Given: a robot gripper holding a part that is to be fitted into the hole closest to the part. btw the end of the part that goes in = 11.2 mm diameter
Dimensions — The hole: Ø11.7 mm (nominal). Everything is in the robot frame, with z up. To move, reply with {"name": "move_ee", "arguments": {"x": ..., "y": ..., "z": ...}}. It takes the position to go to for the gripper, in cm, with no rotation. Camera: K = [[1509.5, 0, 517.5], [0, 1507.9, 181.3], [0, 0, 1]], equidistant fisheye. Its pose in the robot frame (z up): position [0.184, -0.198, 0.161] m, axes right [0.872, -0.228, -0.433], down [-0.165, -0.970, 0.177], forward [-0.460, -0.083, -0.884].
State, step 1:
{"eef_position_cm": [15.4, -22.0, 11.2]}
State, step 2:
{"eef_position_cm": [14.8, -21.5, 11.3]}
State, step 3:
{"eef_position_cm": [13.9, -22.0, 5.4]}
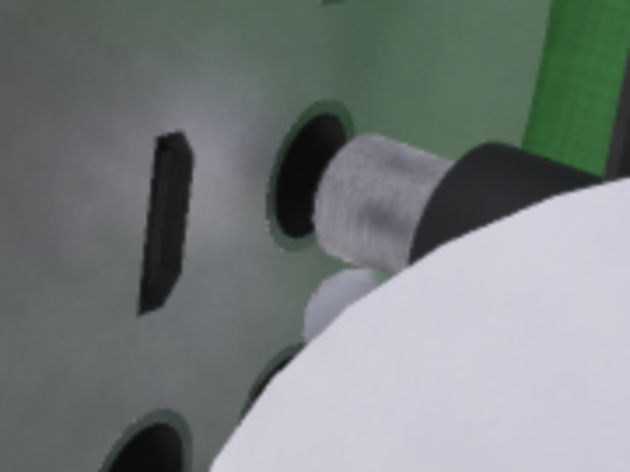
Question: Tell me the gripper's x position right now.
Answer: 13.9 cm
